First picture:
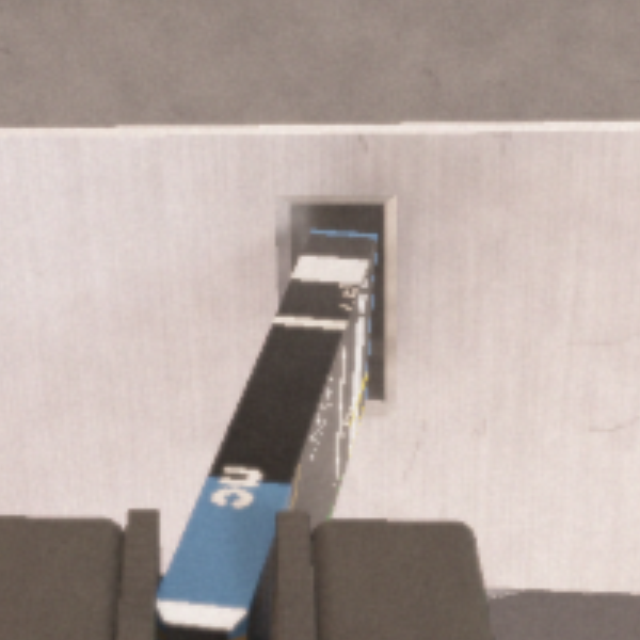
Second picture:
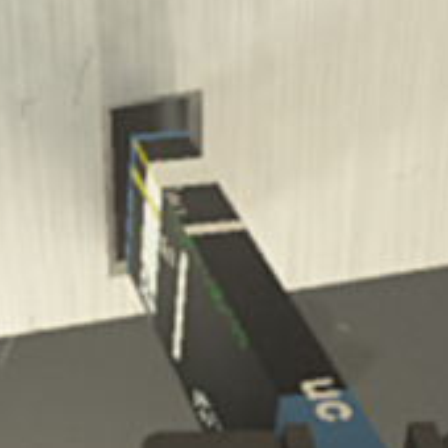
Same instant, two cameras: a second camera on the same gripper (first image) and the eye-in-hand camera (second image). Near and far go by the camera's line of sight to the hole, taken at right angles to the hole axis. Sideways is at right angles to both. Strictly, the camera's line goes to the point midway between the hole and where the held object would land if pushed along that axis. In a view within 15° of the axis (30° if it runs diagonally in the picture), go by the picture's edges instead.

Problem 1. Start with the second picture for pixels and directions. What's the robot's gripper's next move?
Roll the grasped component 4° counterclockwise, as seen from its tail end. Then slide it straight in.
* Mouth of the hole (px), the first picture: (337, 309)
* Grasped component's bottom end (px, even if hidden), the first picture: (340, 315)
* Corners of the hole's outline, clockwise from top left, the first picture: (287, 208), (383, 207), (384, 406), (293, 404)
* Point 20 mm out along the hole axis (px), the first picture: (305, 409)
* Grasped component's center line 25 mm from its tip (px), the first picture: (295, 443)
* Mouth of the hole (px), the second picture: (153, 187)
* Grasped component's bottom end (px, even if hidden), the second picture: (152, 198)
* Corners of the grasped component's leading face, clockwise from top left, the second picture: (138, 139), (174, 136), (166, 254), (132, 257)
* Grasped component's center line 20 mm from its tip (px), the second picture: (208, 299)
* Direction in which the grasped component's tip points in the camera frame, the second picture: [-0.18, -0.59, 0.79]
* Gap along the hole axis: 0.0018 m
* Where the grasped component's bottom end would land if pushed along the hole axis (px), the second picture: (148, 190)
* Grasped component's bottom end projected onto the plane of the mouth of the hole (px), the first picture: (343, 307)
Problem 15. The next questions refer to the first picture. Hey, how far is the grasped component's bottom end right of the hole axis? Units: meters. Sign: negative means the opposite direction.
0.0004
